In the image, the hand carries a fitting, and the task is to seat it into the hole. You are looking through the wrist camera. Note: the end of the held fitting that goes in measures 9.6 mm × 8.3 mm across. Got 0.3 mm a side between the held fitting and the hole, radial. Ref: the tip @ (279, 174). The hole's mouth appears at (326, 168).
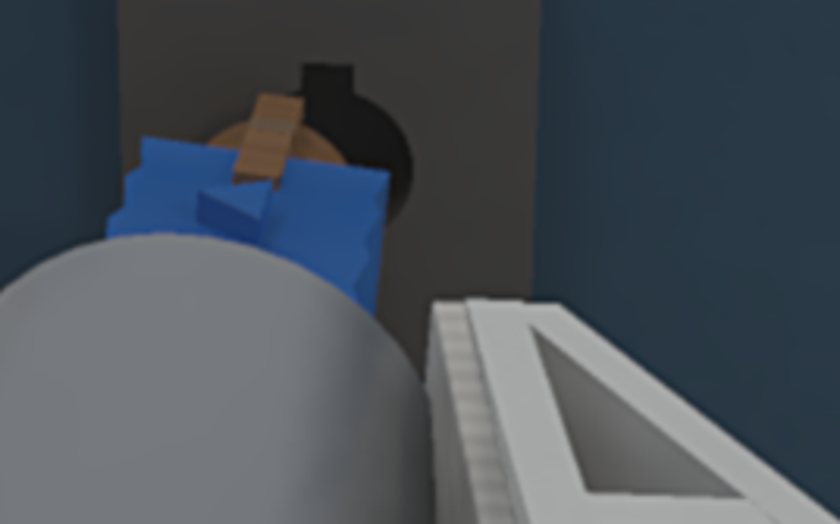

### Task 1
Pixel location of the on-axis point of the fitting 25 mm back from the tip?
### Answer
(192, 453)
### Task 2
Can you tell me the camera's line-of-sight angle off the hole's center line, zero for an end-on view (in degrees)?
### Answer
26°
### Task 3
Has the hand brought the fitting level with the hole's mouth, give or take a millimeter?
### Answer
yes
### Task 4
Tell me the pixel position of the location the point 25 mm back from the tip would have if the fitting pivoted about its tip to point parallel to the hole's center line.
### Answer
(230, 435)
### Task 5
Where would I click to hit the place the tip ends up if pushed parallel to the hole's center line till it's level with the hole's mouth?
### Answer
(280, 171)
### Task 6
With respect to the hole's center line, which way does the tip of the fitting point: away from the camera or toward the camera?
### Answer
toward
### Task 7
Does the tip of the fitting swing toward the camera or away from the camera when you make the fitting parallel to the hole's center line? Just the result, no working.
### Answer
away
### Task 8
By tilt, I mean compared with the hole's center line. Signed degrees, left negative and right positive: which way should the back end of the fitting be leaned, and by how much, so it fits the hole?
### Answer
+3°
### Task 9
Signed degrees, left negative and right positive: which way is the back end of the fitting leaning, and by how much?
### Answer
-3°
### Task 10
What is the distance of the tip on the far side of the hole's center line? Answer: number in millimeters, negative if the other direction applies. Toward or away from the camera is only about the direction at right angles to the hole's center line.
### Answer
0.7
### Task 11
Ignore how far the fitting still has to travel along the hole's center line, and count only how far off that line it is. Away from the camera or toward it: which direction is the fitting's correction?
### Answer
Toward the camera.
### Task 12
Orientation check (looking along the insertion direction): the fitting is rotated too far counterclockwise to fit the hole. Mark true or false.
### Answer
False
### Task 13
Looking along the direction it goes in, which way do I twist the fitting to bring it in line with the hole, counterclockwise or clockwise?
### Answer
Twist it 5° counterclockwise.
